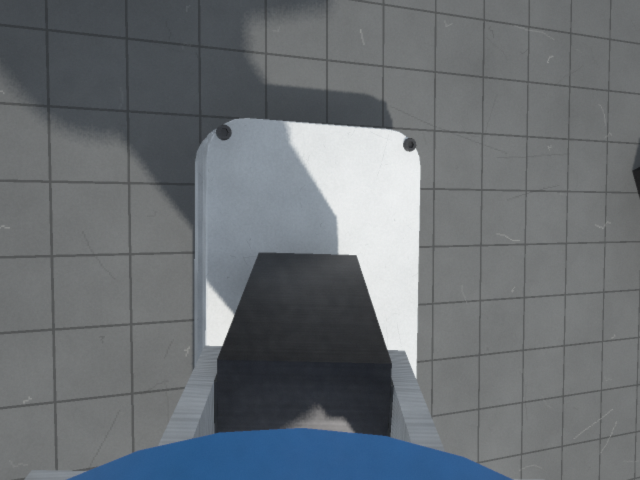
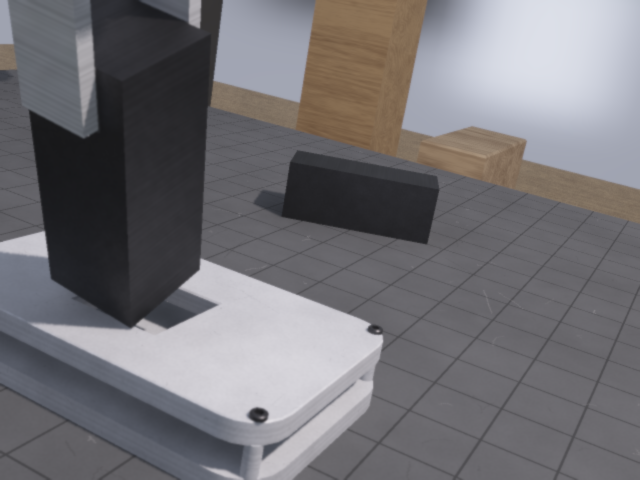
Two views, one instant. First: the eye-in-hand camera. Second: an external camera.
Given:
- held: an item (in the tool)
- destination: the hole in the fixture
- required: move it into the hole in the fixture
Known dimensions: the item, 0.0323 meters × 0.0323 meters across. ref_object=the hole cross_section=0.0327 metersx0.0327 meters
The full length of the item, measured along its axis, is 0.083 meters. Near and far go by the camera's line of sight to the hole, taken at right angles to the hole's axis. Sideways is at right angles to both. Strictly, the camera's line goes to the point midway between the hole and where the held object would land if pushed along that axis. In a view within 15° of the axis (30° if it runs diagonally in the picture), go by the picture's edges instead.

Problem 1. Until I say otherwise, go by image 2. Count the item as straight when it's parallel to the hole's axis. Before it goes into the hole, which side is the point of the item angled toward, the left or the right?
It's angled toward the right.
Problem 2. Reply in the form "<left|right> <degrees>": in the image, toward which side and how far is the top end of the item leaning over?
left 5
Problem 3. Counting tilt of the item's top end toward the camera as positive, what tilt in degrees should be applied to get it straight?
-22°
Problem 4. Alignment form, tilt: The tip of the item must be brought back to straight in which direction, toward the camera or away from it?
The tip must be brought back 22° toward the camera.
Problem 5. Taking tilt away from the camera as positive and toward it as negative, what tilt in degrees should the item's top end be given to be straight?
+22°
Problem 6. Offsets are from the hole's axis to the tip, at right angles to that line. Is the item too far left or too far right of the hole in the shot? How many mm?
Left, 7.4 mm
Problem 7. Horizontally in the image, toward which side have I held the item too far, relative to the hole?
The left.
